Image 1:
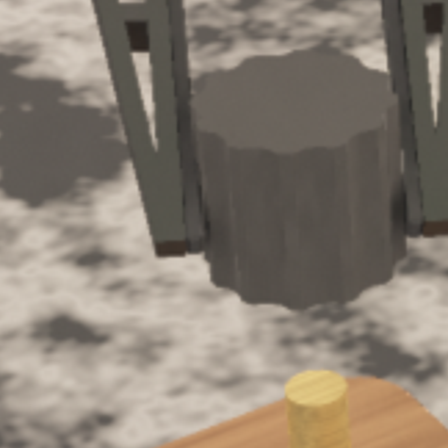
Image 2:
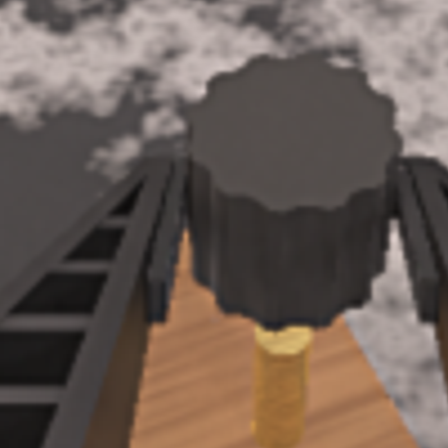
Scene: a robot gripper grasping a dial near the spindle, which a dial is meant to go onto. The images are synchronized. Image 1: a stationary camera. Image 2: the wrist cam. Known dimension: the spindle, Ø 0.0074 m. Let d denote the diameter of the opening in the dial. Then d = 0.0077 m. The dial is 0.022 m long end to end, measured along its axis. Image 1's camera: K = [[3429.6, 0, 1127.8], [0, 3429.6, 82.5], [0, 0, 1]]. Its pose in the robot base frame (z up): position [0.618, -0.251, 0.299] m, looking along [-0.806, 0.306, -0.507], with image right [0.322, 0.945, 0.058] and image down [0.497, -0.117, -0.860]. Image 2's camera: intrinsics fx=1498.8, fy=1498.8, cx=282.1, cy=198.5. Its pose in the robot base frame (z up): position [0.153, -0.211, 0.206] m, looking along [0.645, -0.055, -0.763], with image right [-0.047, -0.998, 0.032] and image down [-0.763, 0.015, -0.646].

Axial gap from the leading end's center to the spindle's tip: 19 mm
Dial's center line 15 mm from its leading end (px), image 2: (292, 168)
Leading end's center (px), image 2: (287, 251)
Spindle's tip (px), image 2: (283, 330)
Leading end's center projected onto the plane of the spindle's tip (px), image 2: (282, 340)
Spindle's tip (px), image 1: (315, 387)
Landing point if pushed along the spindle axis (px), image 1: (315, 379)
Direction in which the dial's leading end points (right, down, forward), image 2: [-0.03, 0.65, 0.76]
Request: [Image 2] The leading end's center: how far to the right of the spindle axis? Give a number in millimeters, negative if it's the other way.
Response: 0
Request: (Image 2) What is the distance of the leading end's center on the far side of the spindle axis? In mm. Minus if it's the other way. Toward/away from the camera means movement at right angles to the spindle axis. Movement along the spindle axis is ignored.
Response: -2
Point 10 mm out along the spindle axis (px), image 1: (310, 320)
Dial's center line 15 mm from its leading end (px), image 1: (298, 148)
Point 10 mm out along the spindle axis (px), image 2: (286, 284)
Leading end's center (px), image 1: (306, 254)
